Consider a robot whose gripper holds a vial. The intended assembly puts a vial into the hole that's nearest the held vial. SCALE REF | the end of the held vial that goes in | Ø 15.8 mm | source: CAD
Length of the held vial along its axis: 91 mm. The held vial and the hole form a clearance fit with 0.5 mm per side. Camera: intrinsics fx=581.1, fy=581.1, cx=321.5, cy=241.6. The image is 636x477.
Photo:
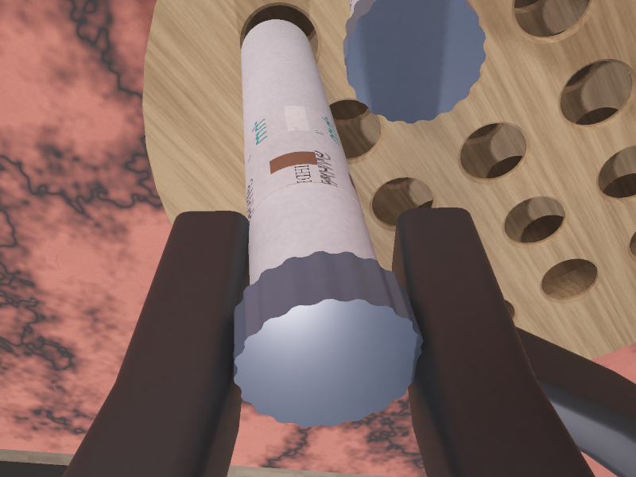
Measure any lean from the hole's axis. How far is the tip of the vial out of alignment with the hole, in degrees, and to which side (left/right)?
6 degrees, left
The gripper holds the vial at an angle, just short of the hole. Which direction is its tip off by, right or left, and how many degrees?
Left, 6 degrees
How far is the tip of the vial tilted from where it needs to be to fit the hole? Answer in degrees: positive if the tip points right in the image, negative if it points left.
-6°
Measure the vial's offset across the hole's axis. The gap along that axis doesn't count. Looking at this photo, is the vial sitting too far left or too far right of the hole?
It's sitting too far left.
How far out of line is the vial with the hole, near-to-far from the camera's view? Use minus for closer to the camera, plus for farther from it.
+1.9 mm
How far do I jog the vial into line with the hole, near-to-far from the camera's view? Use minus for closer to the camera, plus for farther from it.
-1.9 mm
